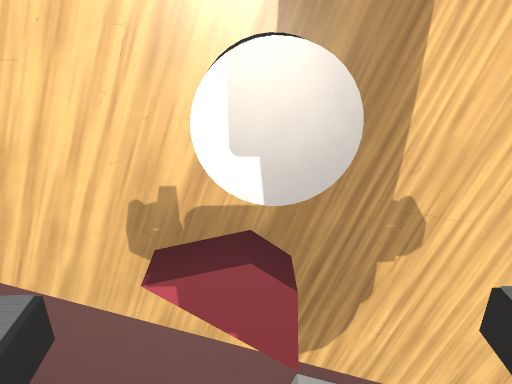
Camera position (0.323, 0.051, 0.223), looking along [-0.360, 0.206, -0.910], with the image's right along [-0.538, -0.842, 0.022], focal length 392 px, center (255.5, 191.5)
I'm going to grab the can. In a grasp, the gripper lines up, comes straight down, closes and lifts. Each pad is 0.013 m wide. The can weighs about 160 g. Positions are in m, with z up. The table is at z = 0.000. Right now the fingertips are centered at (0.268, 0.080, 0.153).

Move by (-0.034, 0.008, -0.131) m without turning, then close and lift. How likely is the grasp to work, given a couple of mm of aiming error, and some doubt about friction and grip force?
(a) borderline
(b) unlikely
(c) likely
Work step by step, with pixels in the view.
Open fingertips: (188, 199) and (362, 197)
Their height above the table: 0.022 m
Way in: clear.
The fingers overlap it by 0.013 m from their tips.
They meet a corner or a slope.
That's too steep for friction to hold.
Answer: b
